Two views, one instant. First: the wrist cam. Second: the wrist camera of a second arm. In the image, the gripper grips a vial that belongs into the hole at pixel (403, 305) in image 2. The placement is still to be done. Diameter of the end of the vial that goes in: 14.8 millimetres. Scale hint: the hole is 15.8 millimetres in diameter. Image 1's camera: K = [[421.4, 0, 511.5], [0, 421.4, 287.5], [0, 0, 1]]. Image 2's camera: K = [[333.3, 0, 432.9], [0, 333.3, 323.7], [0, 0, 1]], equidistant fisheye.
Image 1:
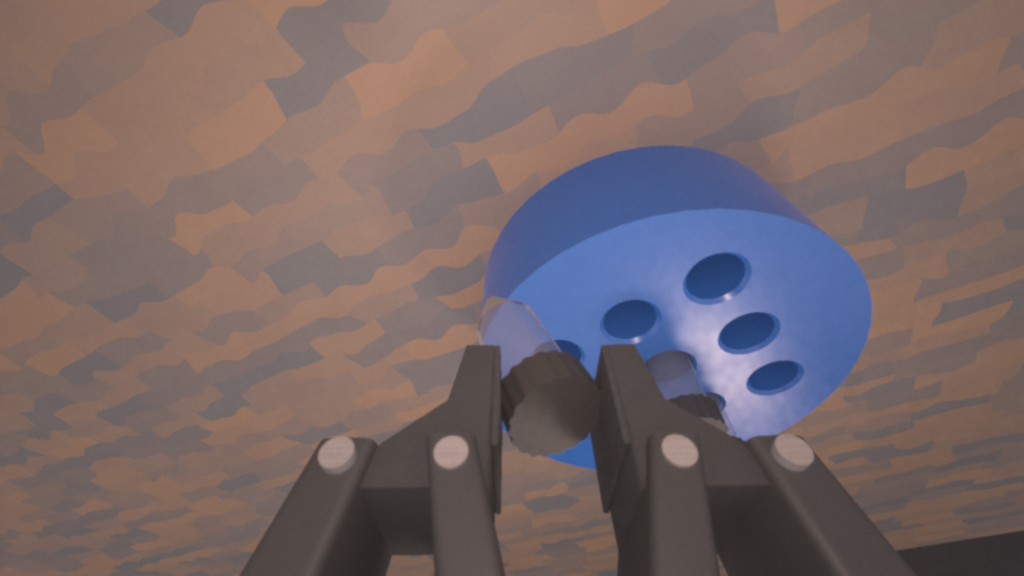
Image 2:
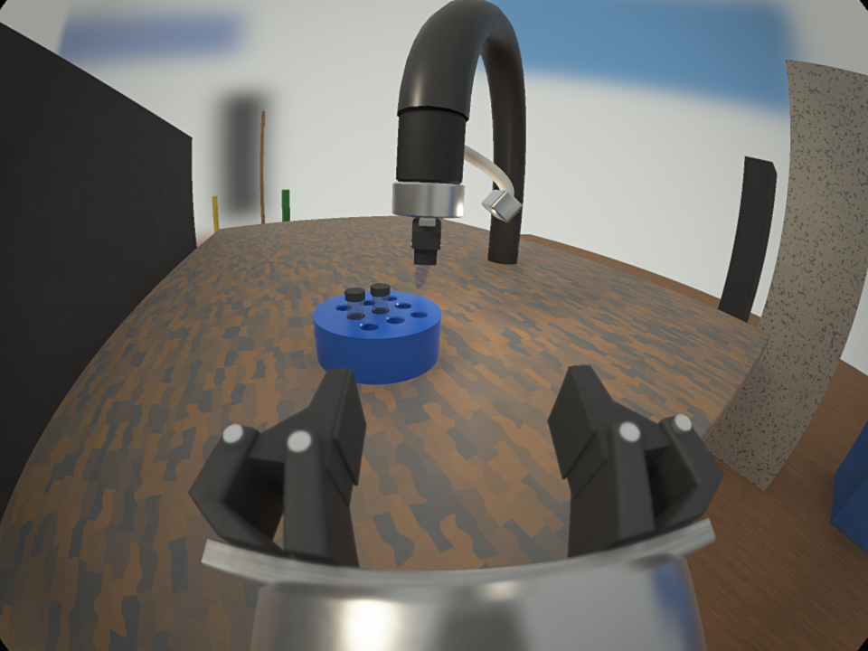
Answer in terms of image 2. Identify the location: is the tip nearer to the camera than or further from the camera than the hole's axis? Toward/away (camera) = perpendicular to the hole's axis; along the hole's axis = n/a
Further
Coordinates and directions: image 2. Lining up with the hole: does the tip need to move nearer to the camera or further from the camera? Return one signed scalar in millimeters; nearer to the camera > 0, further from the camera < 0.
40
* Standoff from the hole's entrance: 6 mm
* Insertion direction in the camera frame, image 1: [0.00, -0.62, 0.79]
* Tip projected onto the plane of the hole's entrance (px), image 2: (417, 293)
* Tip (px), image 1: (492, 302)
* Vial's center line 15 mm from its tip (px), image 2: (420, 276)
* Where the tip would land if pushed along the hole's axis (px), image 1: (493, 287)
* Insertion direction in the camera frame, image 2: [-0.05, 0.92, 0.40]
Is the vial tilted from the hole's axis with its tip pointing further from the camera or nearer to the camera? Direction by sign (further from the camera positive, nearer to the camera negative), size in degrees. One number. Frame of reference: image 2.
18
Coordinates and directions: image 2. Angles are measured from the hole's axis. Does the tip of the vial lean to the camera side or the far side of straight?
It leans to the far side, by 18°.
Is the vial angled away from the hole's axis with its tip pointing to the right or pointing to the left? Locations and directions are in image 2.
Left
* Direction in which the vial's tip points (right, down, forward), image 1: [-0.30, -0.44, 0.85]
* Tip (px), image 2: (418, 287)
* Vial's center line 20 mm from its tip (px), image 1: (516, 343)
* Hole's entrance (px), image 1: (630, 322)
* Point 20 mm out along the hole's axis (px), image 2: (403, 286)
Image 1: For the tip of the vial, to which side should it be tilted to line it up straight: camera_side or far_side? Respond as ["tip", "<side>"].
["tip", "camera_side"]
